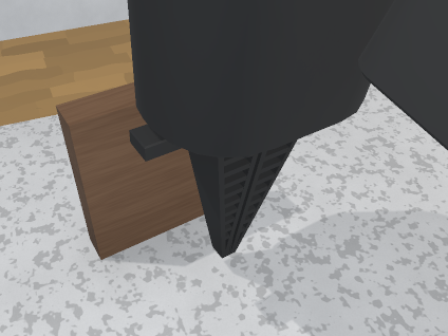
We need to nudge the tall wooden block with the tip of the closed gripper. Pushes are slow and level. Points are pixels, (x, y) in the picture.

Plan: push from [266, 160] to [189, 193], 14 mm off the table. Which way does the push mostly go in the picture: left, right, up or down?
left

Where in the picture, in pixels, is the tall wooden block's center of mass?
[146, 169]

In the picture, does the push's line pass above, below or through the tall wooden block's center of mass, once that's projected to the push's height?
Through it

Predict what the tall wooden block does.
It slides along with almost no turn.
